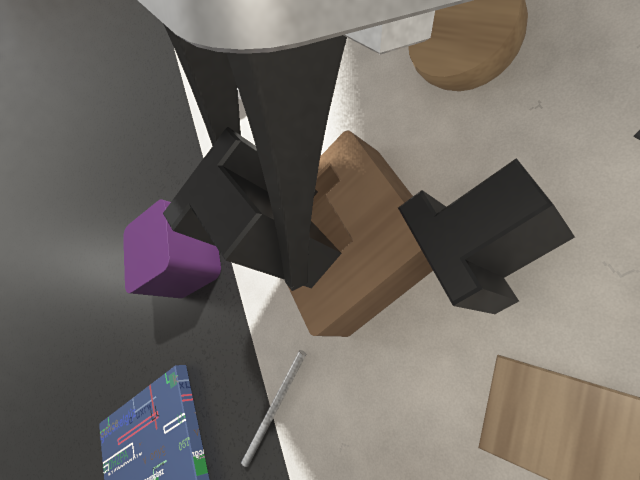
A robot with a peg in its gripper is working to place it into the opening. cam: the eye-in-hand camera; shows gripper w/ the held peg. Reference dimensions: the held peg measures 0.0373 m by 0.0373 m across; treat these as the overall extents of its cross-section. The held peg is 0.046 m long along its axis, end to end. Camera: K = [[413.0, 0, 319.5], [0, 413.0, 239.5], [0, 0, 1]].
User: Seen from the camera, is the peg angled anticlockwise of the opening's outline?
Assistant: Yes
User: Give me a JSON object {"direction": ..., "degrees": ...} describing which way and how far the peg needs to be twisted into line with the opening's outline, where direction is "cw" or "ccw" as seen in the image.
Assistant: {"direction": "cw", "degrees": 12}
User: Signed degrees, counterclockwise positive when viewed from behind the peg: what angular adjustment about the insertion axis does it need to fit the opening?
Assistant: -12
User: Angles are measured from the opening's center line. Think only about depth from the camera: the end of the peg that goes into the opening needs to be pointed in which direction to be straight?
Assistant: Toward the camera
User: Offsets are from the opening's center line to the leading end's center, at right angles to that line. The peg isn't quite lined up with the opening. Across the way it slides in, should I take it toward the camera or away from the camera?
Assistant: away
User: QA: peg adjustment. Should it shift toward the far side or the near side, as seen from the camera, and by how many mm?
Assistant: Far side, 12.2 mm
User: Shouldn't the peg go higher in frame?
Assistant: Yes
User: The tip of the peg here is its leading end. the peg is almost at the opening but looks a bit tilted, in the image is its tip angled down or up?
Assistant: its tip is angled down.
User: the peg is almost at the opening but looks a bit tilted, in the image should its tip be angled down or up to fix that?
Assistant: its tip should be angled up.
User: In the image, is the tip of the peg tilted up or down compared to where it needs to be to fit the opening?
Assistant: down
